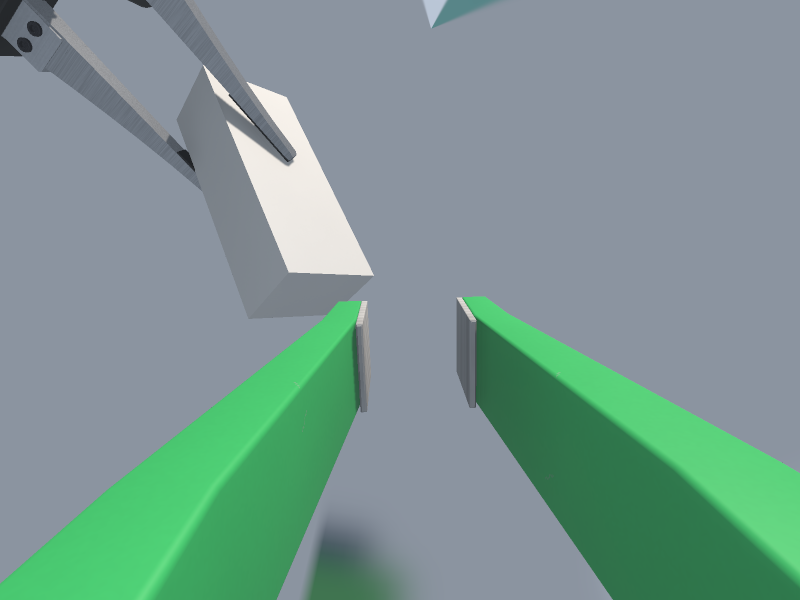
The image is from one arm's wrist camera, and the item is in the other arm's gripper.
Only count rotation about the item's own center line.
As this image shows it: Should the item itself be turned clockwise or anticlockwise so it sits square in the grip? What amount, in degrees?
clockwise, 13°

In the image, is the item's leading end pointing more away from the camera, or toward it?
toward

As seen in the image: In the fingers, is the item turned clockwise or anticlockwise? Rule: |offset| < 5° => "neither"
anticlockwise

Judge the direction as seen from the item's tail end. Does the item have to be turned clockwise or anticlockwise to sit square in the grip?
anticlockwise
